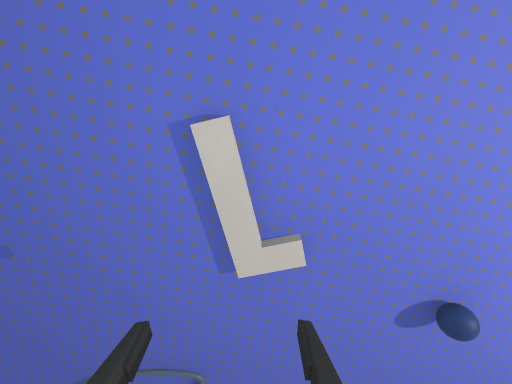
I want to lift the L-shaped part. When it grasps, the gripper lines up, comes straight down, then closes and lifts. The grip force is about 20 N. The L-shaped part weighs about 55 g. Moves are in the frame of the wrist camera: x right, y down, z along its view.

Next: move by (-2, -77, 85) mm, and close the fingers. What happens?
It's held firmly, and lifts cleanly.

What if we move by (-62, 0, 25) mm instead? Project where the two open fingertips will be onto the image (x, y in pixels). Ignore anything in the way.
(64, 303) and (184, 303)

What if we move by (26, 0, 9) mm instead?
(209, 318) and (344, 317)

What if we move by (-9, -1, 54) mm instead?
(171, 283) and (271, 282)

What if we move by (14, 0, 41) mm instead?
(200, 292) and (308, 292)

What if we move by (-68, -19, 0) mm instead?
(11, 289) and (157, 288)

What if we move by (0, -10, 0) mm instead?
(151, 306) and (297, 305)

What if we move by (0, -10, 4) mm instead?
(155, 303) and (295, 302)
